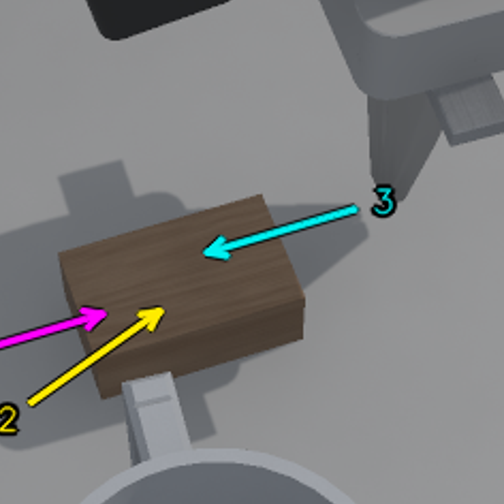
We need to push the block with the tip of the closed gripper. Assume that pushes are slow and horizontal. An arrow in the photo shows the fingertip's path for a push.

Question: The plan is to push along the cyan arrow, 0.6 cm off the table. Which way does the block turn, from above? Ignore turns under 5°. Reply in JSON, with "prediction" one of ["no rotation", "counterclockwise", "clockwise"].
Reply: {"prediction": "counterclockwise"}
